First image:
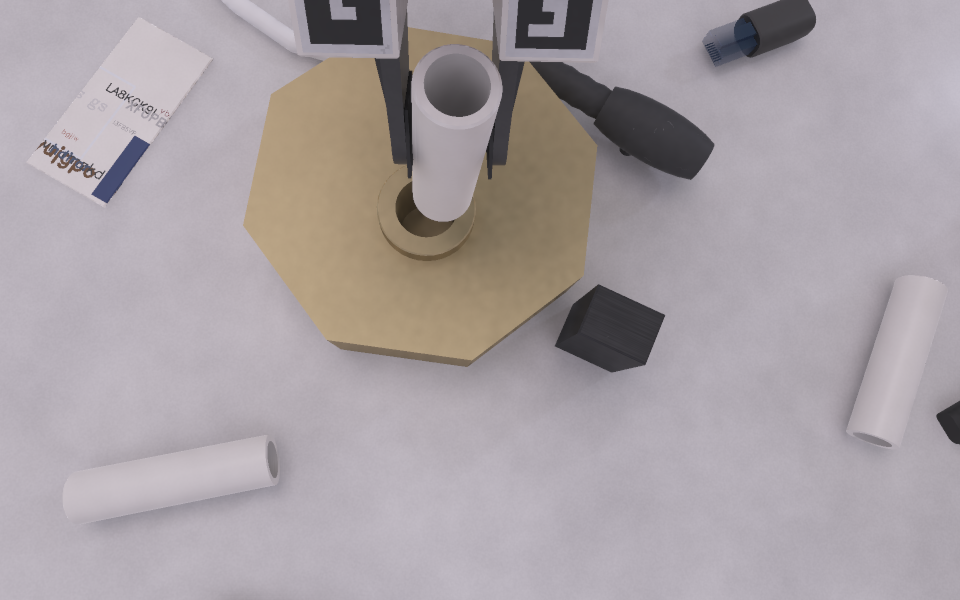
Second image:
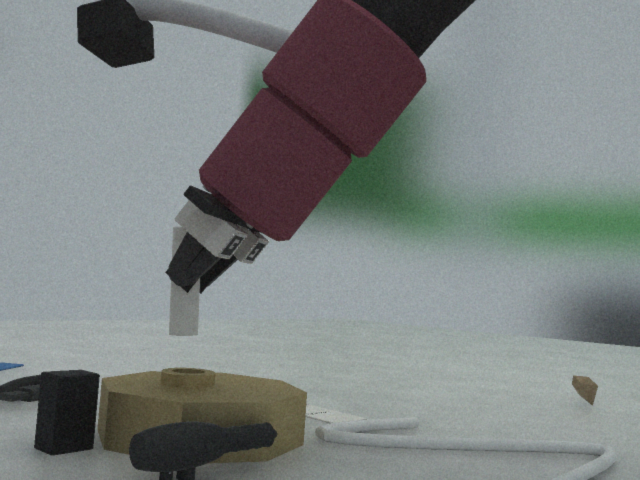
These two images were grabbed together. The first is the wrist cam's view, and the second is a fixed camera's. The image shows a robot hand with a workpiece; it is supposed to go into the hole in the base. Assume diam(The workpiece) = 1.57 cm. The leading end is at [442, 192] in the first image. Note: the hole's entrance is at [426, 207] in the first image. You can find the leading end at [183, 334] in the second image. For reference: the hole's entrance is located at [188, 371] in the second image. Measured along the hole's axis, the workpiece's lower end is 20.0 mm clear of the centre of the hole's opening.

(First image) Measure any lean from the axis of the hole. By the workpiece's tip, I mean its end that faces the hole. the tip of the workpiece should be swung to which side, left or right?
right
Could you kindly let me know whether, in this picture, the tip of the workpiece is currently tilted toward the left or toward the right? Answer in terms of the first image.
The tip is tilted toward the left.
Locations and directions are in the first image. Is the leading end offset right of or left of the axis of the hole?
Right
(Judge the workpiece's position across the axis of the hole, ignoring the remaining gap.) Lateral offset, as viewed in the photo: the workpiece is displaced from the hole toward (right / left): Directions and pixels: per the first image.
Right
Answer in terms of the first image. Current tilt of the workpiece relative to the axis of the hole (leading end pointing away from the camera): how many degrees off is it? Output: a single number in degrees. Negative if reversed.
2
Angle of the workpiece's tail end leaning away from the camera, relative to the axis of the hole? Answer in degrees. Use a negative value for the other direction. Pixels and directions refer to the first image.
-2
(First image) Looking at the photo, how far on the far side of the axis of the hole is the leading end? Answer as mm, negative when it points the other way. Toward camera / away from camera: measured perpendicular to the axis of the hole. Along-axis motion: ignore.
-2.8
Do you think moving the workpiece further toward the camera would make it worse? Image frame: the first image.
Yes
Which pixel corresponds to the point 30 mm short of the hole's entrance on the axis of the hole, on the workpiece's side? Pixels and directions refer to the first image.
[424, 168]
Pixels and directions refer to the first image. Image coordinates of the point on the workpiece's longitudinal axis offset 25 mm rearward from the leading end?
[447, 157]
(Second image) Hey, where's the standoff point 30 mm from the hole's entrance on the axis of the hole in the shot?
[193, 316]
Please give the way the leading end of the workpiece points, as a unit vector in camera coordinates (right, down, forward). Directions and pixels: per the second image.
[-0.03, 1.00, -0.04]
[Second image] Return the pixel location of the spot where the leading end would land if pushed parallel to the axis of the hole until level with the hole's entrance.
[180, 371]
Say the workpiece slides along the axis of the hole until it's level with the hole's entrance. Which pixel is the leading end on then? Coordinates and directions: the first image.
[441, 216]
